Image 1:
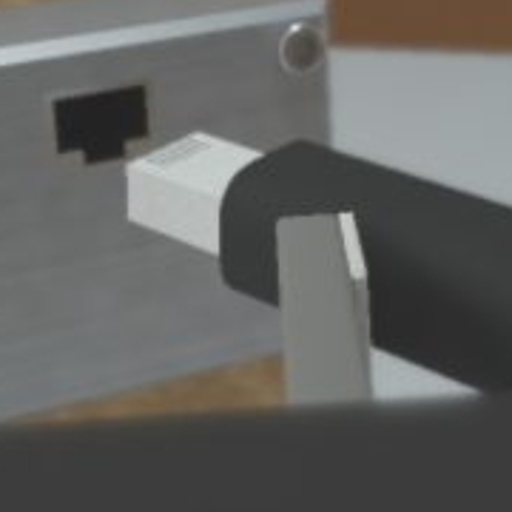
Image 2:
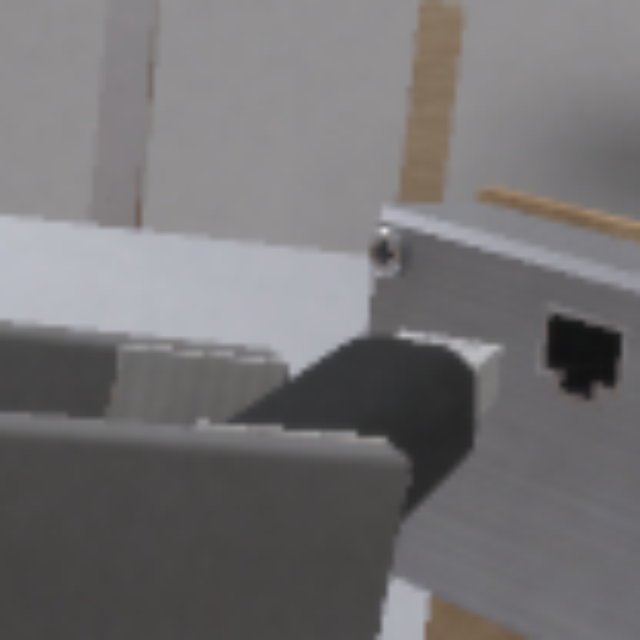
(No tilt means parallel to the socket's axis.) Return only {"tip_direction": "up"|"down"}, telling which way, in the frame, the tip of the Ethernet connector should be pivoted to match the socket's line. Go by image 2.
{"tip_direction": "down"}
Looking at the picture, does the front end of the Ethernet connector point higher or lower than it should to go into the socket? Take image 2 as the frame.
higher
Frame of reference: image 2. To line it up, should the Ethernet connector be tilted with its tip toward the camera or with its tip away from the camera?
Tilt it 24.4° with its tip toward the camera.
